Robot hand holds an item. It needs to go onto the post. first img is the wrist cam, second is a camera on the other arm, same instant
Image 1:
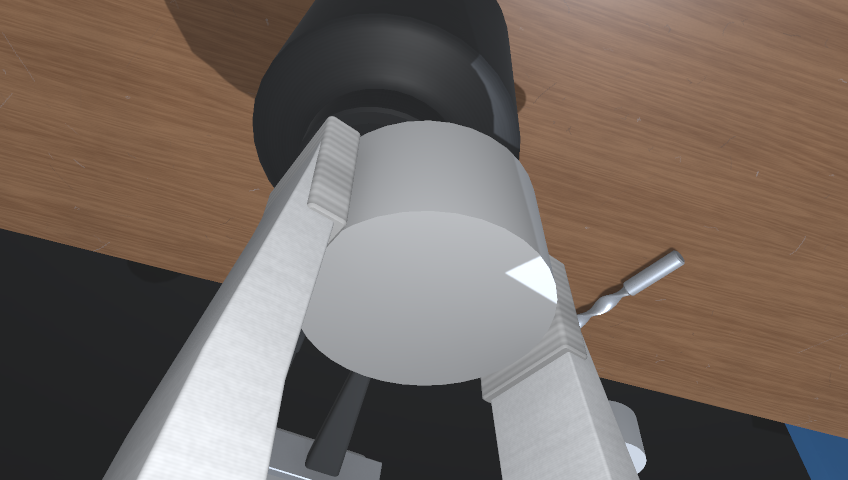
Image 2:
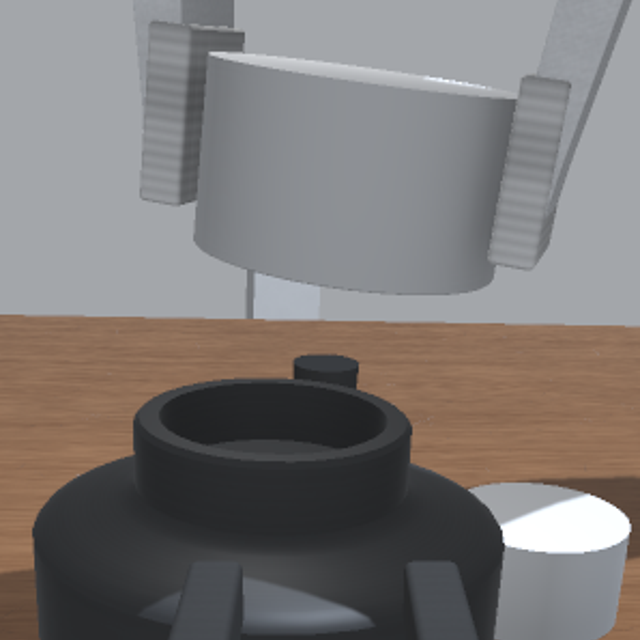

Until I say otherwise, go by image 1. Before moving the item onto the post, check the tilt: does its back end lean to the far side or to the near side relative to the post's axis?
Far side

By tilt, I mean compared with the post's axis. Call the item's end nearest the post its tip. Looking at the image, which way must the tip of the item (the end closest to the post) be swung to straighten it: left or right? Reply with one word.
right

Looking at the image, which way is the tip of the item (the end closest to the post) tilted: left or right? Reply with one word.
left

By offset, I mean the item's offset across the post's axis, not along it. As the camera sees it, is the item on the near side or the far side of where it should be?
the near side
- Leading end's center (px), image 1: (425, 216)
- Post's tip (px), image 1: (377, 185)
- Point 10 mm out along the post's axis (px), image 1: (372, 205)
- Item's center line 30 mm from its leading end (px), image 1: (425, 308)
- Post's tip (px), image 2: (273, 415)
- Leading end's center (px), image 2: (343, 256)
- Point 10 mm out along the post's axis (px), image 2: (275, 360)
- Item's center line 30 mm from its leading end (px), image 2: (367, 80)
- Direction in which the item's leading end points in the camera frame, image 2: [-0.13, 0.90, 0.41]
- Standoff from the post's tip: 26.0 mm
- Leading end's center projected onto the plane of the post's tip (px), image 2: (337, 394)
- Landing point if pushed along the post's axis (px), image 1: (431, 161)
